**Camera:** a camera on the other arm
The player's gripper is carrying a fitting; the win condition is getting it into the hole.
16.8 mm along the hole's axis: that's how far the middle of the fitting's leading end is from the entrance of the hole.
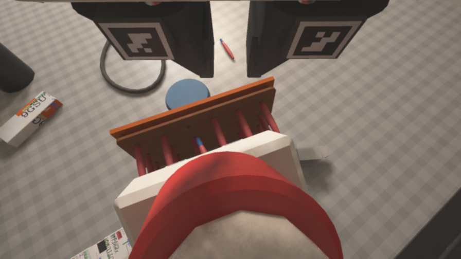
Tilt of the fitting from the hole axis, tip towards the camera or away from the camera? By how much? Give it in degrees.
Hard to tell from this view: somewhere between 25° towards and 6° away. A closer look or another angle would help.

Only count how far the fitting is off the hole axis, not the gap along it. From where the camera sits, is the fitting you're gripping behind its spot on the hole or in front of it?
In front

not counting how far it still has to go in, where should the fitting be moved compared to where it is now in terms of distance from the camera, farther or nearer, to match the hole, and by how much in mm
farther, 3.4 mm
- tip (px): [197, 138]
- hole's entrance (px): [188, 127]
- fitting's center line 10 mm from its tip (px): [201, 147]
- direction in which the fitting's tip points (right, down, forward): [-0.43, -0.78, 0.46]
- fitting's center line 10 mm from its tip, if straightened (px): [200, 148]
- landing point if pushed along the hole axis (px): [192, 123]
